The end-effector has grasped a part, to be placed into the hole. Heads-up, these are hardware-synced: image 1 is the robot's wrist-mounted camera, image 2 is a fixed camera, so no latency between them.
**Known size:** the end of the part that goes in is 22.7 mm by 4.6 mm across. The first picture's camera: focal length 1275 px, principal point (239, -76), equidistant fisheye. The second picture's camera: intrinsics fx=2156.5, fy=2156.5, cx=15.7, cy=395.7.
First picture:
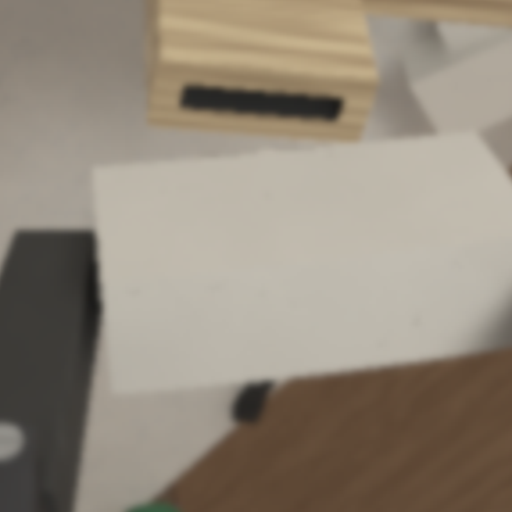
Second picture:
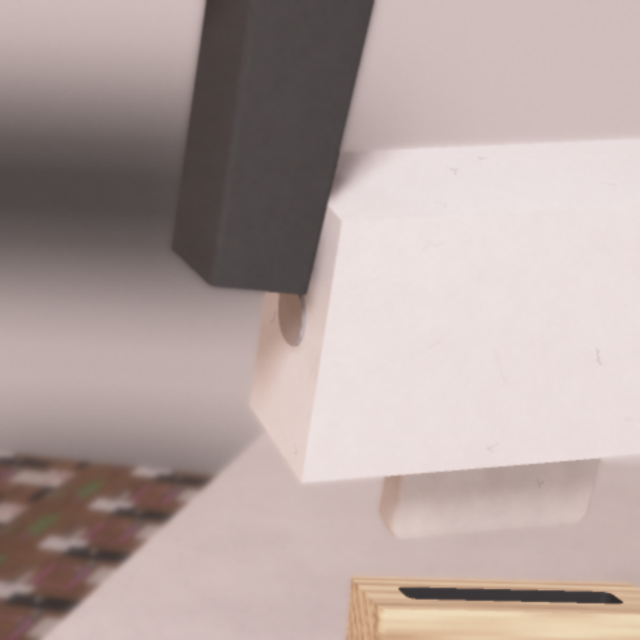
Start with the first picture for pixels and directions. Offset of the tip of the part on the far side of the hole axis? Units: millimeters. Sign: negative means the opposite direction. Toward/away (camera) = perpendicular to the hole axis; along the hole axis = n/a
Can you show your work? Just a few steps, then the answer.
The first picture: tip at (274, 163), hole at (262, 103)
The second picture: tip at (482, 519), hole at (510, 595)
Let g be the gap along the axis, d the offset away from the first picture's camera, and s the offset to the right in the first picture
s ≈ 0.6 mm
In the first picture it looks 8.5 mm out along the axis: 0.68 g + 0.73 d = 8.5
In the second picture it looks 7.6 mm out along the axis: 0.97 g + 0.2 d - 0.14 s = 7.6
Solving: g = 6.8 mm, d = 5.3 mm
Answer: 5.3
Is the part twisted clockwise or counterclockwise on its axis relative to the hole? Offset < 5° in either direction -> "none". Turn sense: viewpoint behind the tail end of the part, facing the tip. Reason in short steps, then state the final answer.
Across its tip, its midline runs from (196, 171) to (351, 156)
Matched to the hole, that would run from (196, 158) to (350, 168)
So it's rolled about 10° counterclockwise
Answer: Counterclockwise
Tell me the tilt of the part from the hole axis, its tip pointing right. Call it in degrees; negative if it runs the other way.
-6
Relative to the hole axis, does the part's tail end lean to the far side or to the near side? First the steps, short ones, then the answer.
If it were straight, the part would be seen about 46° from end-on
It's seen about 27° from end-on
Its tail end leans 46 - 27 = 19° to the near side, so its tip points to the far side
Answer: Near side
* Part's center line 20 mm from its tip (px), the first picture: (301, 233)
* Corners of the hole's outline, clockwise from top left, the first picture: (182, 83), (346, 97), (338, 122), (177, 108)
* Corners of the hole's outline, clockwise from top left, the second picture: (395, 586), (609, 591), (626, 604), (408, 599)
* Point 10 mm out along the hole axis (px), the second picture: (519, 500)
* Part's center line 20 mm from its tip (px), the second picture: (516, 352)
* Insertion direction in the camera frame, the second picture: [-0.05, 0.98, 0.17]
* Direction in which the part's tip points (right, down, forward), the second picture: [-0.07, 0.86, 0.50]
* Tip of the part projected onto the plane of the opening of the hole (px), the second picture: (476, 582)
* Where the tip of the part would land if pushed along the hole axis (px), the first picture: (270, 129)
